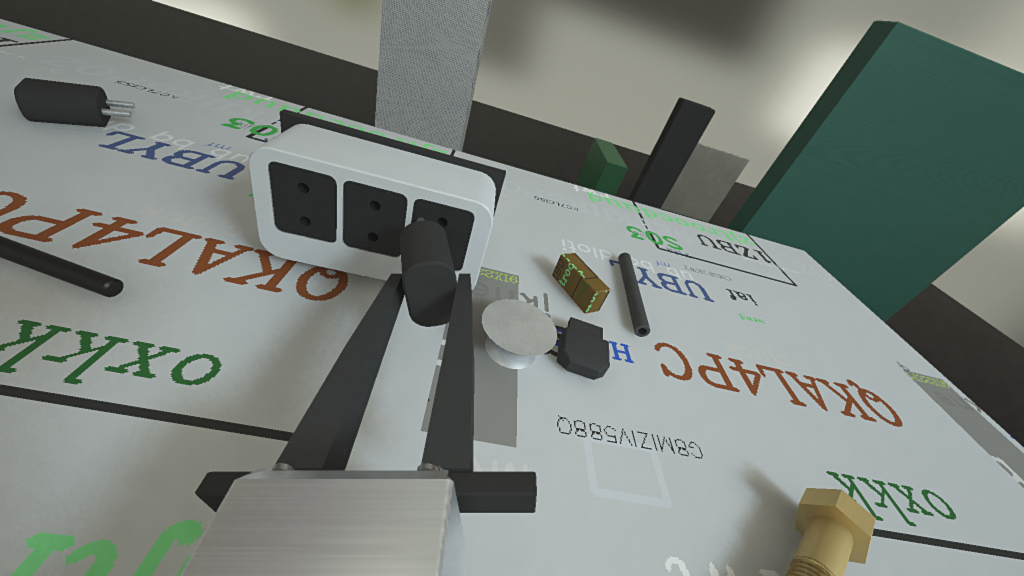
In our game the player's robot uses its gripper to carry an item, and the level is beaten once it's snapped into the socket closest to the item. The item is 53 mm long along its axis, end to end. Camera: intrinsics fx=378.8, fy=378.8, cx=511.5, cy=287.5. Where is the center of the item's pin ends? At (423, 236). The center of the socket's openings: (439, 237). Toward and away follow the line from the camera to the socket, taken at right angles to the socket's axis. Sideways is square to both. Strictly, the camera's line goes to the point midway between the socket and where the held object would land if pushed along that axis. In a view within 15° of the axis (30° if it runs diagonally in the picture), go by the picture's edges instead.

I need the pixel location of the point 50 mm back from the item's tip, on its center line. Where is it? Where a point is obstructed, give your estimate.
(431, 292)

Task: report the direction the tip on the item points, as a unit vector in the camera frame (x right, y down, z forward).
[-0.25, -0.59, 0.76]

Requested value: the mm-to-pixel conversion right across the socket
1.9

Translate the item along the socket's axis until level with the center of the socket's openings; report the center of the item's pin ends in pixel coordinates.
(423, 236)

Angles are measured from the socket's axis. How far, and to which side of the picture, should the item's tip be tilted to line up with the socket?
14° to the right

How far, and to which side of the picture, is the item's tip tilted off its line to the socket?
14° to the left

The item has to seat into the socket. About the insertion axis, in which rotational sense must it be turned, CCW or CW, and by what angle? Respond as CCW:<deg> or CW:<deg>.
CW:16
